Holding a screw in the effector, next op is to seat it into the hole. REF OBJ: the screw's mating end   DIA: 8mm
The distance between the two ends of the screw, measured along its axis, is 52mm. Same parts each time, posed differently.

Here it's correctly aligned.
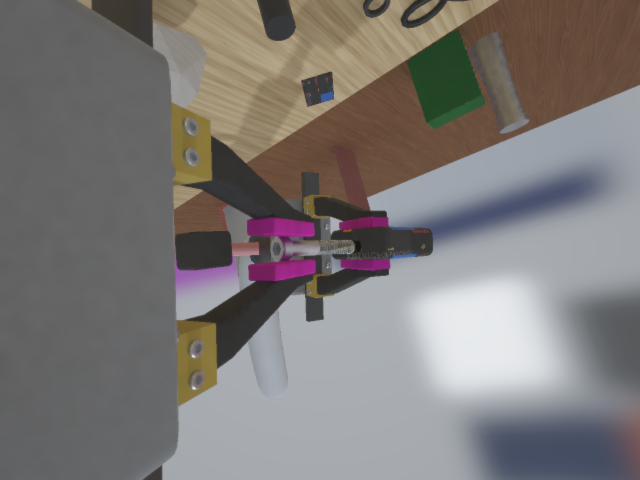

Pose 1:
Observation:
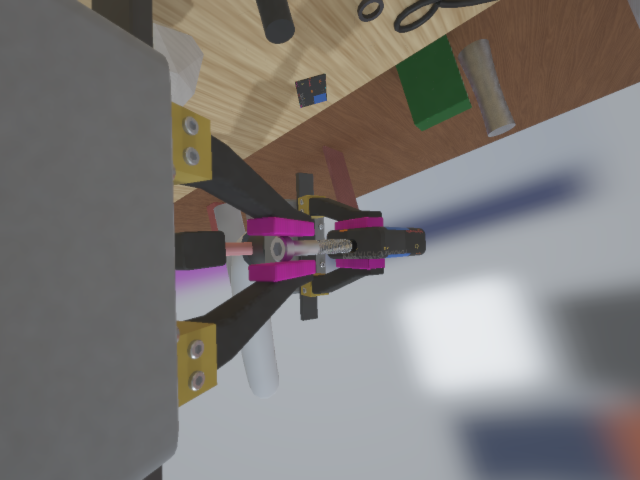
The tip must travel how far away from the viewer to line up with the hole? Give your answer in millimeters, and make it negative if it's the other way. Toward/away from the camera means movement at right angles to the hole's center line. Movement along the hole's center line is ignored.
2
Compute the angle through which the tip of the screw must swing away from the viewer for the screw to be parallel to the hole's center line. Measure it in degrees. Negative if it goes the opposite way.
-1
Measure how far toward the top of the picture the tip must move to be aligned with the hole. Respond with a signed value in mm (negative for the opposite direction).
0
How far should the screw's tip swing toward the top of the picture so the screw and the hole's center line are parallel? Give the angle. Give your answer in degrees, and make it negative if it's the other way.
-1

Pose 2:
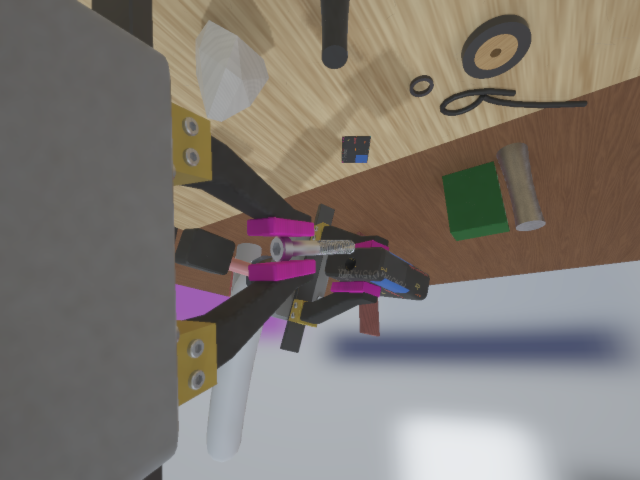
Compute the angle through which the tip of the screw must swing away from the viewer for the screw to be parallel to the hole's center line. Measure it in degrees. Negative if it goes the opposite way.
-9
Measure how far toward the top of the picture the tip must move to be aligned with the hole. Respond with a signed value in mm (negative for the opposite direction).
-9
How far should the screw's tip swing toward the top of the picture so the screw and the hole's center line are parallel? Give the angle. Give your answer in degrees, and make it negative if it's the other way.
-20

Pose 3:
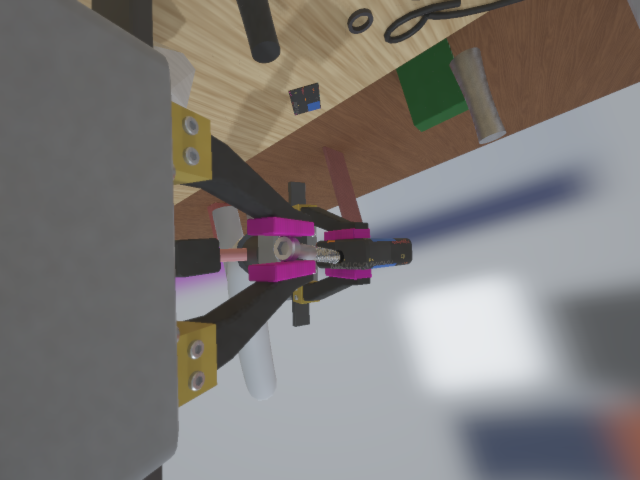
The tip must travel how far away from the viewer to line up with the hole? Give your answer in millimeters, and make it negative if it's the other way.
3
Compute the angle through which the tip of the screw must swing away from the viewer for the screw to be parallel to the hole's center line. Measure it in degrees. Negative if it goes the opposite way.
-16
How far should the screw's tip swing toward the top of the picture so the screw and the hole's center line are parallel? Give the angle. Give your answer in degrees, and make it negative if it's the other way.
6

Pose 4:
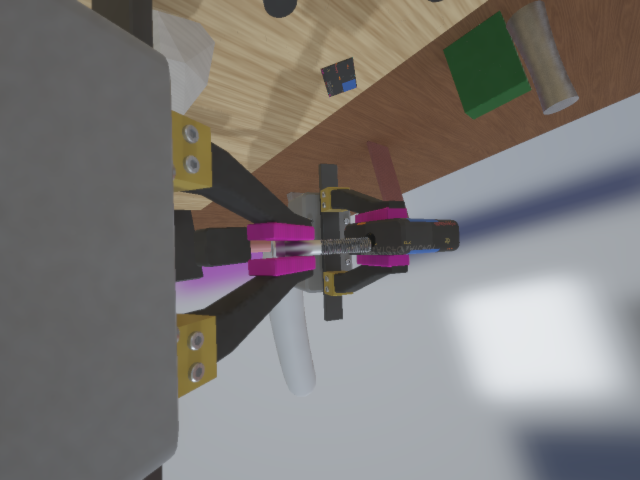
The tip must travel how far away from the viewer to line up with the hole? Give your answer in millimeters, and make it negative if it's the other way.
0
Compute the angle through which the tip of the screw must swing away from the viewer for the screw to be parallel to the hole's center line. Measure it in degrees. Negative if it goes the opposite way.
20
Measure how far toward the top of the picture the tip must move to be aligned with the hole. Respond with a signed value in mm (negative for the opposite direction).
2
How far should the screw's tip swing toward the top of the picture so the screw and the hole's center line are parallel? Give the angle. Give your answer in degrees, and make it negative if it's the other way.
-1

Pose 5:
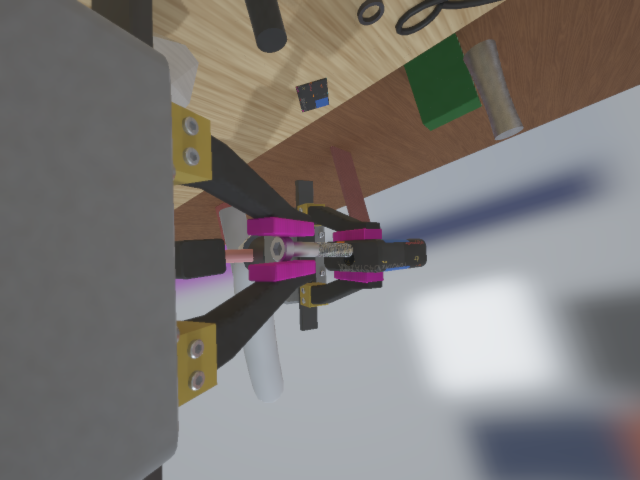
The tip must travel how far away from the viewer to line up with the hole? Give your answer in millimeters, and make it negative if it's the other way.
1
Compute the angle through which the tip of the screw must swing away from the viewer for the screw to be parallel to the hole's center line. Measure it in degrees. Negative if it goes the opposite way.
-2
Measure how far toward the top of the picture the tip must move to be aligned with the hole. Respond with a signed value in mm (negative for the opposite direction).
-5
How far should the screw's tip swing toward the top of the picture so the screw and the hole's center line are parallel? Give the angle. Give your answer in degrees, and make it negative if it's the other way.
2
